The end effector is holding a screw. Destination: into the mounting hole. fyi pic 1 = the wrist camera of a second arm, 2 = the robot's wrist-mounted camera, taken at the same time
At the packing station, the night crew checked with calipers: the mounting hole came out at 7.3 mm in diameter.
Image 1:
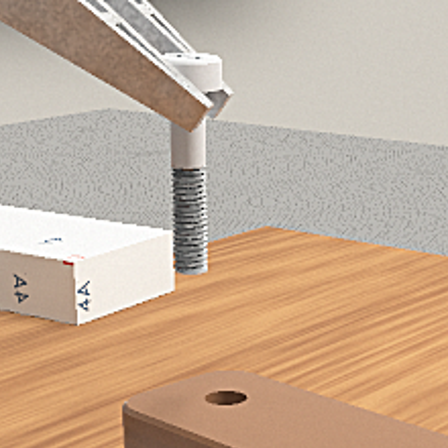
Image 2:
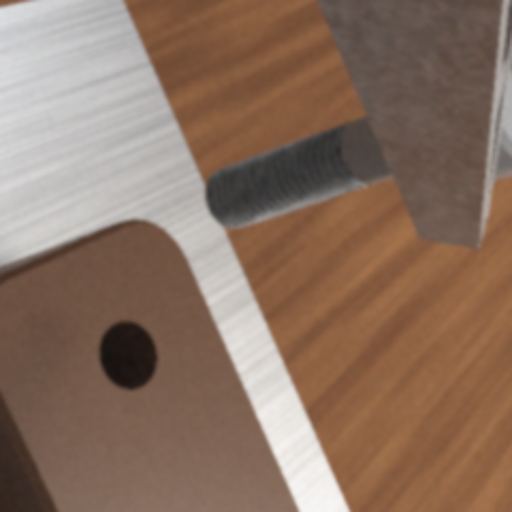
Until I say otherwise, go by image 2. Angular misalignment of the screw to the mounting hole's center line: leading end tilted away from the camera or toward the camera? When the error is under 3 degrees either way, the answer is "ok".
ok
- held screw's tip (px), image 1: (190,270)
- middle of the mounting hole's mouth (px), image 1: (225,397)
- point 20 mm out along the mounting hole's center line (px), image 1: (223,283)
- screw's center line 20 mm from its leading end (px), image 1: (188,152)
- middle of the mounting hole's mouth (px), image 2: (128,355)
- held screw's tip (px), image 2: (226,199)
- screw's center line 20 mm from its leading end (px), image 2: (382,145)
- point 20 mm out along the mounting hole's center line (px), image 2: (258,320)
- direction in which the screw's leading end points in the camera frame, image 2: [-0.79, 0.22, 0.58]
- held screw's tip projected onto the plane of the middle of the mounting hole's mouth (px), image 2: (104,243)
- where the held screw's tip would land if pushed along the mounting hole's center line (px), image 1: (193,378)

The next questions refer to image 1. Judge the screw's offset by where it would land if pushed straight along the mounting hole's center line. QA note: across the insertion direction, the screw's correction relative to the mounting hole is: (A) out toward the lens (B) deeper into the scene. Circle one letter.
A

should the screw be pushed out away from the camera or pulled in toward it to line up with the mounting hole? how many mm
pulled in toward the camera, 11 mm
